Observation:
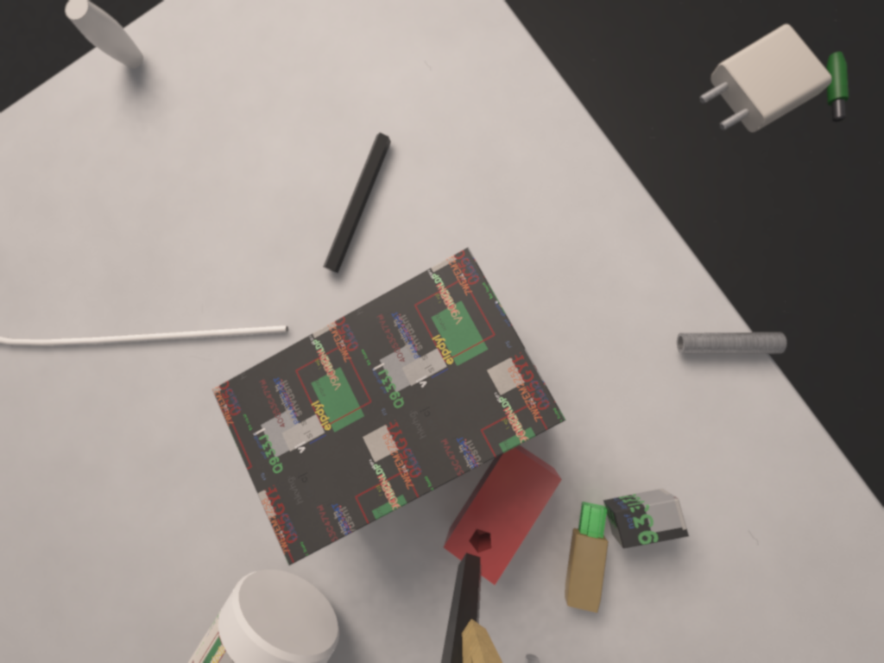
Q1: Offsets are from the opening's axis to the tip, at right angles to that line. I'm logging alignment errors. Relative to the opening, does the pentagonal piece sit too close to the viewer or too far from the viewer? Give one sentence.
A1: It sits too close to the viewer.

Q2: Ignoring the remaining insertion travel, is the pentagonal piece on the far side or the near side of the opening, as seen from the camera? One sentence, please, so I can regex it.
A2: It is on the near side.

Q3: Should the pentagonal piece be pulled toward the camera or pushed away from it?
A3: pushed

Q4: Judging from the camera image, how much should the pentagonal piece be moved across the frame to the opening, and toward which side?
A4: 3.2 mm toward the right
